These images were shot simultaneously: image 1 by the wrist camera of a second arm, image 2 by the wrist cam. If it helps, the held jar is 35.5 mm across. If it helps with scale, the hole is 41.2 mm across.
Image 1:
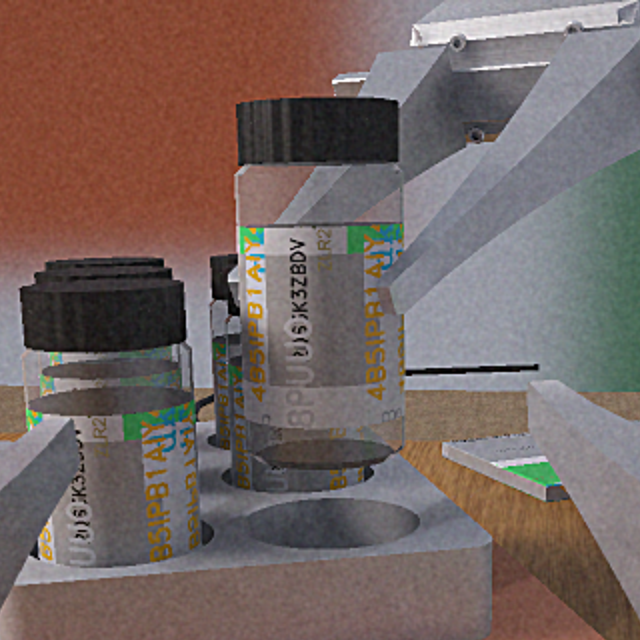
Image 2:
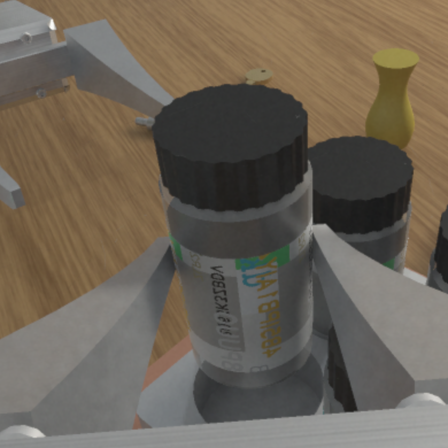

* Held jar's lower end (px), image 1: [325, 453]
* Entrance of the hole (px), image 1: [330, 521]
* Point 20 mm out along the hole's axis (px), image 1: [328, 436]
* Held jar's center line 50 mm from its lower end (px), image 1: [320, 224]
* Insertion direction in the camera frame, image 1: [0.02, 0.97, 0.25]
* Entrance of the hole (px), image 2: [258, 384]
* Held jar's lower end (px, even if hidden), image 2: [252, 344]
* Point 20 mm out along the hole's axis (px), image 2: [254, 342]
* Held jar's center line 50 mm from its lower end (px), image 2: [238, 210]
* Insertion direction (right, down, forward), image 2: [0.06, 0.73, 0.68]
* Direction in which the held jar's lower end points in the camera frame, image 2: [0.05, 0.73, 0.69]
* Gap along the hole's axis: 16.6 mm
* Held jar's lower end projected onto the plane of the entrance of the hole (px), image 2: [256, 378]
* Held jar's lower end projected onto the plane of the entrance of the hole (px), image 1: [327, 524]
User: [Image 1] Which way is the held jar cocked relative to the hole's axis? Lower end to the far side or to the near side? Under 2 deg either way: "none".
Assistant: none
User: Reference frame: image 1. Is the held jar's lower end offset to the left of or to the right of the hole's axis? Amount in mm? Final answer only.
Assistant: Left, 0.8 mm
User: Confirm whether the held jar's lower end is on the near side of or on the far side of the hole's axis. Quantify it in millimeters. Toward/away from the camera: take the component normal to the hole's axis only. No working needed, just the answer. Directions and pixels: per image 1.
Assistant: Near side, 2.2 mm
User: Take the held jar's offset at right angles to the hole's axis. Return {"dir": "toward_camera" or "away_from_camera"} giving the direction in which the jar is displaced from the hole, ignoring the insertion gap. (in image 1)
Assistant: {"dir": "toward_camera"}
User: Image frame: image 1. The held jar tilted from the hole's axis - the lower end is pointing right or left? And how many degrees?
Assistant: 0 deg
